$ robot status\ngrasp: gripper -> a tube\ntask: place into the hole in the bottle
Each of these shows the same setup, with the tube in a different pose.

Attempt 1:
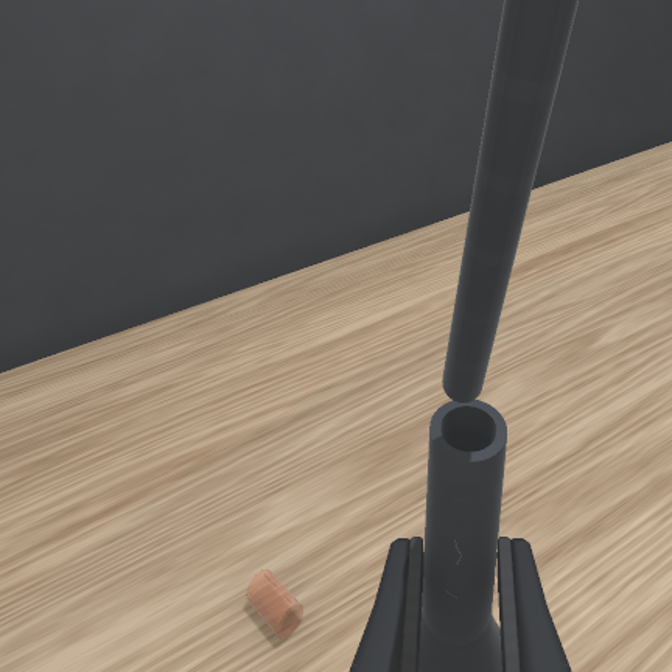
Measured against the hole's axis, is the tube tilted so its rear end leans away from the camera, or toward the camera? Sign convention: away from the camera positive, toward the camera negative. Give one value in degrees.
-21
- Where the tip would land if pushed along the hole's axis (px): (459, 434)
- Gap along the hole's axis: 8.0 mm

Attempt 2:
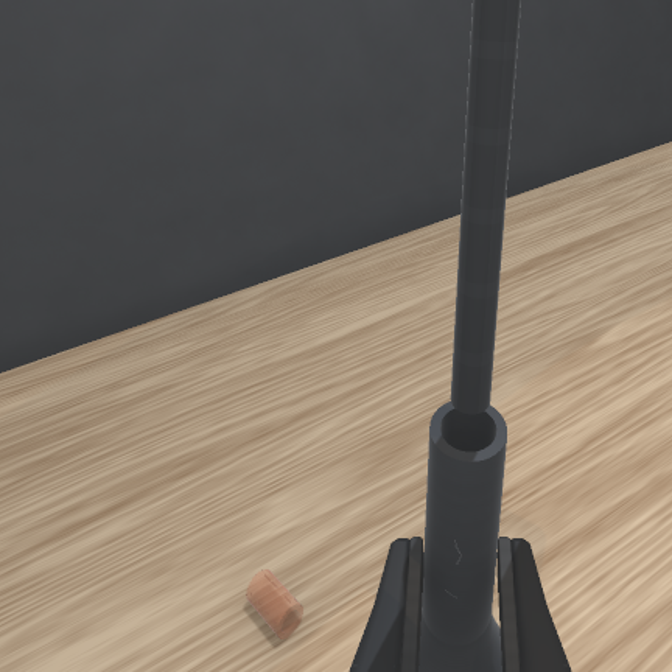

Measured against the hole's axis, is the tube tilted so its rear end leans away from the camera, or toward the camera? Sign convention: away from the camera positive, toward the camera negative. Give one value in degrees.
0
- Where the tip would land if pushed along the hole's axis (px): (468, 427)
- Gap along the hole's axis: 4.6 mm

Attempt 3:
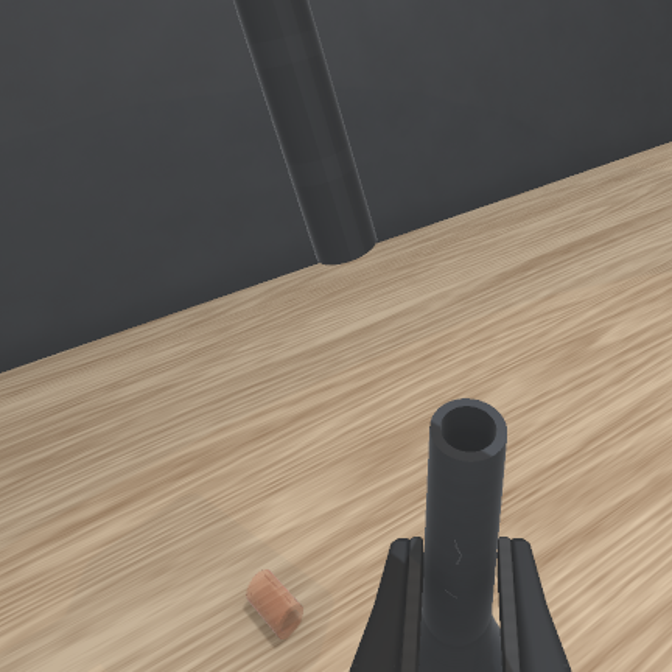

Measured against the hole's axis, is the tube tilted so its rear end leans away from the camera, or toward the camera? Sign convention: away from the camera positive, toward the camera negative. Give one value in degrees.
-1
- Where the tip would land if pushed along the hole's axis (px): (347, 564)
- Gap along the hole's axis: 34.9 mm

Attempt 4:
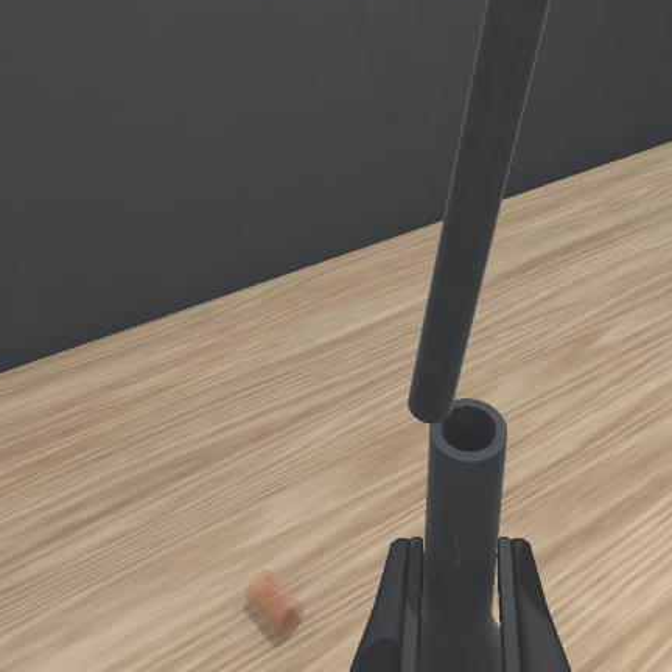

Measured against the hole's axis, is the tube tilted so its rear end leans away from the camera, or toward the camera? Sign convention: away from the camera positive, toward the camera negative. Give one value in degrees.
-7
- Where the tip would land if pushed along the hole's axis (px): (426, 473)
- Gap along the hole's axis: 10.0 mm

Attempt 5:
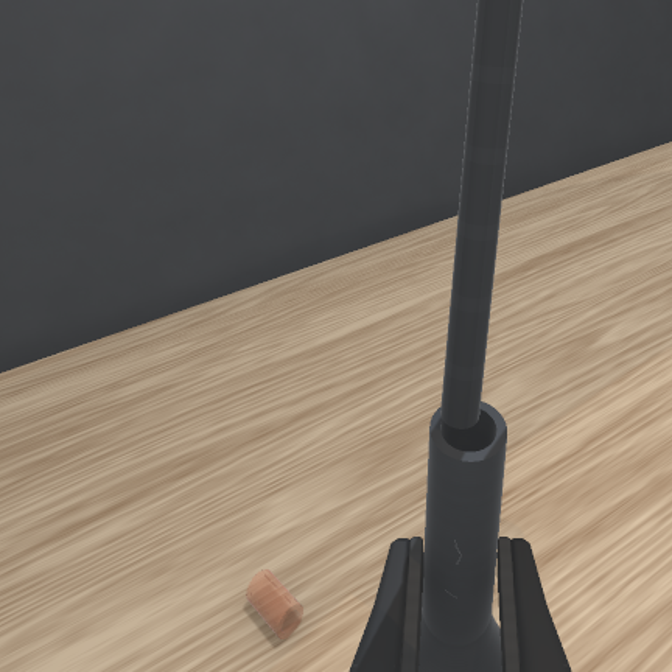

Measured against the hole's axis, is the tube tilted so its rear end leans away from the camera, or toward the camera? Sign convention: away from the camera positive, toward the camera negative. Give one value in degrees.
3
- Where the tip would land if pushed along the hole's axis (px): (459, 422)
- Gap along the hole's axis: 1.3 mm

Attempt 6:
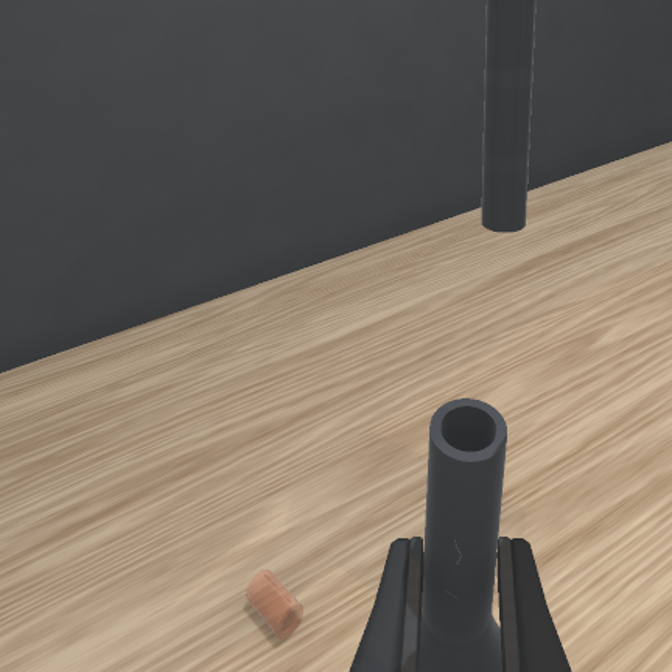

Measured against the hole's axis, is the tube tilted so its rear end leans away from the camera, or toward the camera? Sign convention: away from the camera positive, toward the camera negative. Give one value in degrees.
0
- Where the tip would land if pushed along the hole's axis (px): (487, 435)
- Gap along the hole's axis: 30.1 mm

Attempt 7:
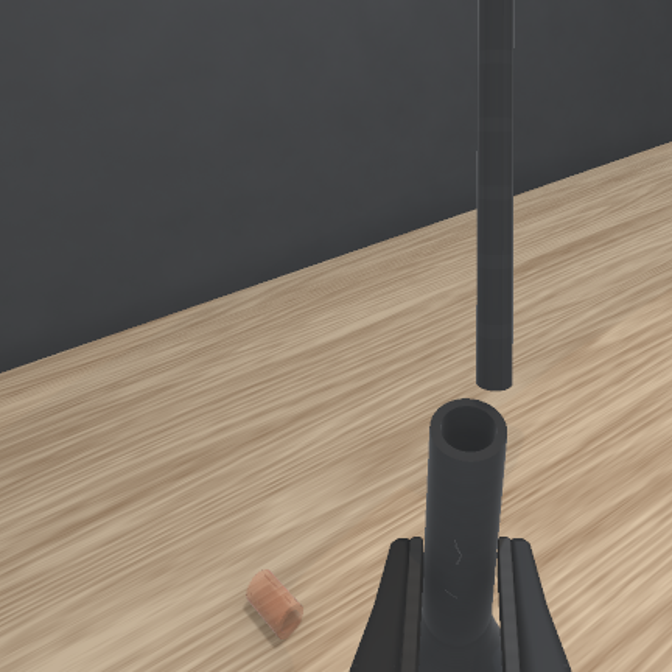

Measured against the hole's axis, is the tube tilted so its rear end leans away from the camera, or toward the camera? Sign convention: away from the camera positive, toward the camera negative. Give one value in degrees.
16
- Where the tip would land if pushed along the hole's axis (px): (493, 397)
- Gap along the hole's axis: 2.5 mm

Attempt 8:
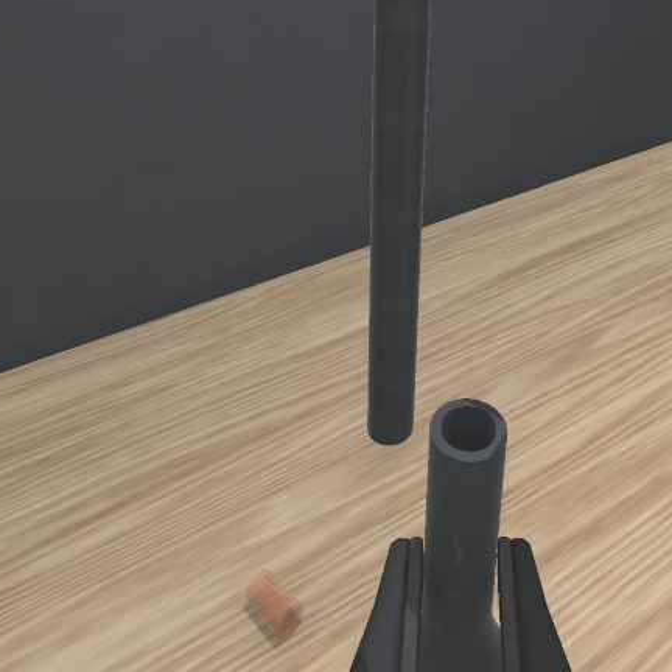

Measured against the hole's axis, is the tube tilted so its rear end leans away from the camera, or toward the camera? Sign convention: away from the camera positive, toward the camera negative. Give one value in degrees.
0
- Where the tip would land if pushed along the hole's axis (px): (389, 483)
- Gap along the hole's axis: 8.0 mm
